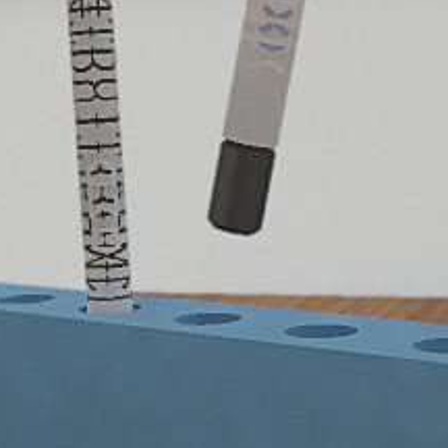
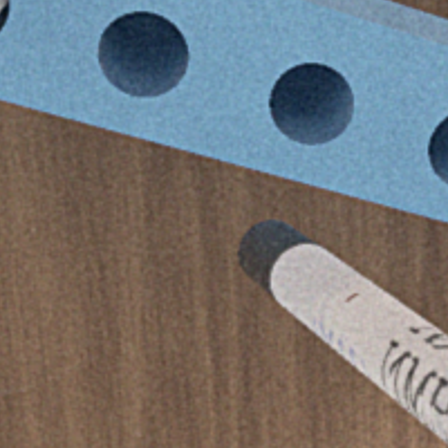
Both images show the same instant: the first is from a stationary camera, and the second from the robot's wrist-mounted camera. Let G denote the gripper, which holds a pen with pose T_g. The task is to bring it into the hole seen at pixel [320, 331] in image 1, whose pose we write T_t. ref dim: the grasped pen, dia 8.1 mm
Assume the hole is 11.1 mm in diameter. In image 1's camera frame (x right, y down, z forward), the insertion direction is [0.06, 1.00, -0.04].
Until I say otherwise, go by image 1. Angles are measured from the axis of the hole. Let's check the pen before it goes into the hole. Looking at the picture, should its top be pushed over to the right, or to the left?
Left
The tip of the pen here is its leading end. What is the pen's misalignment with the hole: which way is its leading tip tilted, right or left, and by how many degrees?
Left, 14 degrees
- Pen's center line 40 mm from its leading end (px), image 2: (394, 346)
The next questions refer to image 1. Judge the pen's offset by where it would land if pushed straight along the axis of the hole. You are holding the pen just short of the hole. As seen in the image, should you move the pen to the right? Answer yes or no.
Yes
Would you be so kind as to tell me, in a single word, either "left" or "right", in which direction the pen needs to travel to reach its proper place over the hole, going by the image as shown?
right
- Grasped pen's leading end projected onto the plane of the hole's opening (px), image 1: (241, 348)
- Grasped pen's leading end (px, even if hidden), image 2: (267, 249)
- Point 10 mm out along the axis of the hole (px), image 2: (318, 118)
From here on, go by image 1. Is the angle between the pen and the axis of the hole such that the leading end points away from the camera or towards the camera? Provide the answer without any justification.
Away
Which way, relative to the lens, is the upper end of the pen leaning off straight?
Toward the lens
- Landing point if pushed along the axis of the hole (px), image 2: (260, 215)
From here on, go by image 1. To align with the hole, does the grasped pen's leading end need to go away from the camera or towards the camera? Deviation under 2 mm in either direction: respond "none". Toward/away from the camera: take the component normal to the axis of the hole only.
Away
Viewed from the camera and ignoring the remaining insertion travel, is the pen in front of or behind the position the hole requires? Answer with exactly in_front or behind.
in_front
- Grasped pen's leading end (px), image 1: (233, 229)
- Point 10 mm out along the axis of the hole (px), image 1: (315, 264)
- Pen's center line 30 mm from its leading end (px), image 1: (271, 26)
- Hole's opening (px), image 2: (312, 104)
